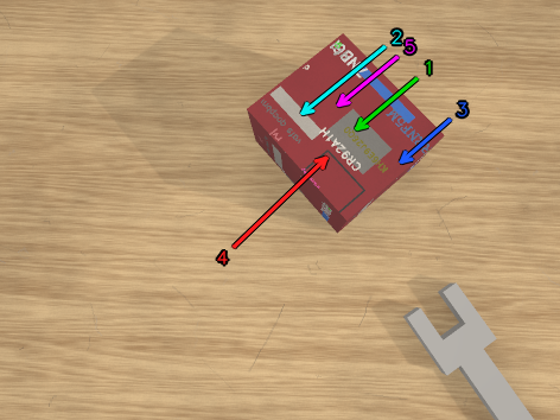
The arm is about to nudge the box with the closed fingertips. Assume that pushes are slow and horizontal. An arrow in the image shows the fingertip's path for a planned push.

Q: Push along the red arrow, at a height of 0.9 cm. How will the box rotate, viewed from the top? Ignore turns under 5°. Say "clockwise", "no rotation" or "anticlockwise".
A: no rotation
